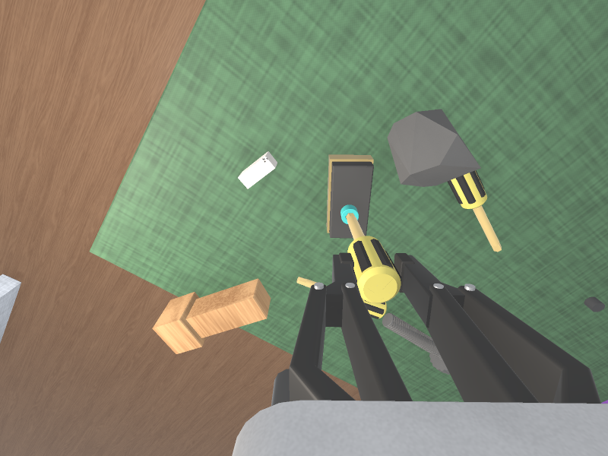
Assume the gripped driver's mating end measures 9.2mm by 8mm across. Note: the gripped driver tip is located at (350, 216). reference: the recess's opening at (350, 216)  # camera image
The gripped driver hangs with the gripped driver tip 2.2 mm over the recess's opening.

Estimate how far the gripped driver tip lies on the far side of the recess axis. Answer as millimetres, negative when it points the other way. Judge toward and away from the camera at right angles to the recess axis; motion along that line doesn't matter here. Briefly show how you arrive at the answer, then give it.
Tip at (350, 216), recess at (350, 216)
Gap along the axis ≈ 2.2 mm
Pushed straight in, it lands at (350, 215)
Its miss has a component of 1.2 px towards the camera
Scale that way ≈ 0.9 px/mm
Offset = 1.2 / 0.9 = 1.3 mm
Answer: -1.3

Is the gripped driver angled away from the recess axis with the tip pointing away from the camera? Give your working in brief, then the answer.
If it were straight, the gripped driver would be seen about 27° from end-on
It's seen about 22° from end-on
Its tail end leans 27 - 22 = 5° towards the camera, so its tip points away from the camera
Answer: Yes

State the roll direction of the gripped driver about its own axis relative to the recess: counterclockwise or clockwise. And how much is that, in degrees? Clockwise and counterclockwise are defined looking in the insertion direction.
Unclear from this view: probably between 12° clockwise and 17° counterclockwise. A closer look or another angle would help.
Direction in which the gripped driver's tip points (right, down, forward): [-0.01, -0.38, 0.93]
